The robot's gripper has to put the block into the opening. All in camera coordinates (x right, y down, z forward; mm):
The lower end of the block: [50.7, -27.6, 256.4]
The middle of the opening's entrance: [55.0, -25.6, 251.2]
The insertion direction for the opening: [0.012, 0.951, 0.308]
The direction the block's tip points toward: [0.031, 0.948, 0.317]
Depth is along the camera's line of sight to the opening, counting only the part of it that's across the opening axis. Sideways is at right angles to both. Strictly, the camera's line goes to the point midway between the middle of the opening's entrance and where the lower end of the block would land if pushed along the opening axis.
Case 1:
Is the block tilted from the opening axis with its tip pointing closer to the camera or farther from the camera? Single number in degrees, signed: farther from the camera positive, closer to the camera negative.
1

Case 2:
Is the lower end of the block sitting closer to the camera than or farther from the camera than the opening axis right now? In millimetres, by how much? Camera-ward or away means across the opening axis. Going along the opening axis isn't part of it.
4.5 mm farther

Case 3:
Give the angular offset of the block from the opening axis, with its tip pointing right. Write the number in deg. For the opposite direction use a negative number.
1

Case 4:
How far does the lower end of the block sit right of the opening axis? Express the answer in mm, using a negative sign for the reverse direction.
-5.3
